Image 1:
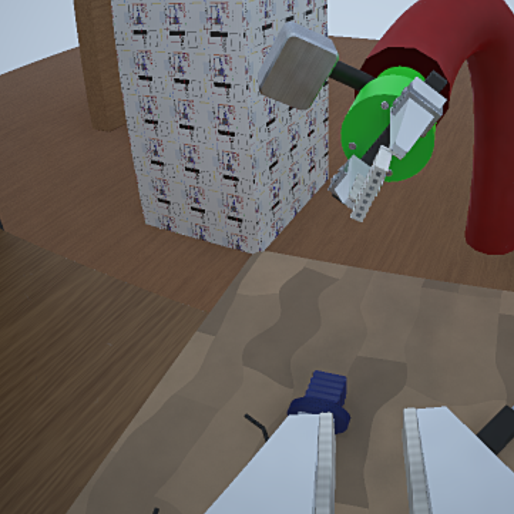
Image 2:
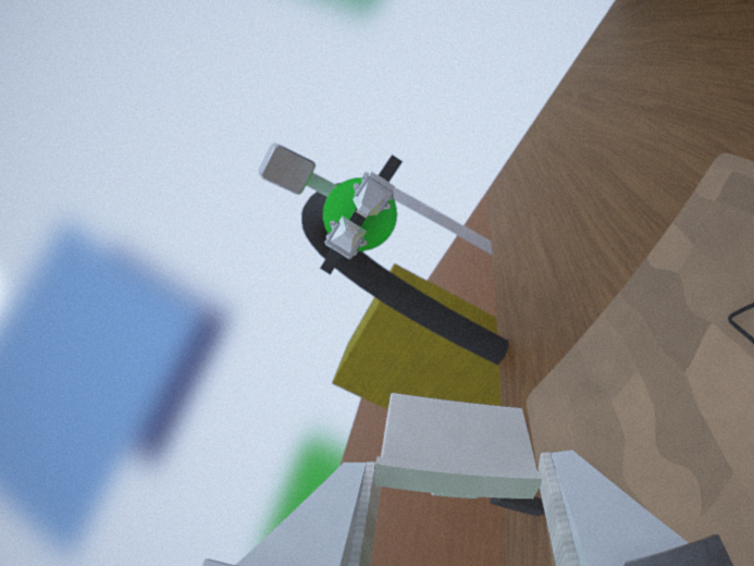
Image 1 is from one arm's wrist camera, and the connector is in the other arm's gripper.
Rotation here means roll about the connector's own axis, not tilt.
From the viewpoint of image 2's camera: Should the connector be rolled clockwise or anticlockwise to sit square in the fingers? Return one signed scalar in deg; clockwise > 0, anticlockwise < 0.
-13.4
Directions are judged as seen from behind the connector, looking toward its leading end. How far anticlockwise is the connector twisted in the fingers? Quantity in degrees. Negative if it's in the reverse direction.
-13.4
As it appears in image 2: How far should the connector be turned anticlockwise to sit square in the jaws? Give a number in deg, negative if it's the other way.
+13.4
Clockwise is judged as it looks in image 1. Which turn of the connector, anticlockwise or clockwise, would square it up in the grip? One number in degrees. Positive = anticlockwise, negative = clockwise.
-13.4
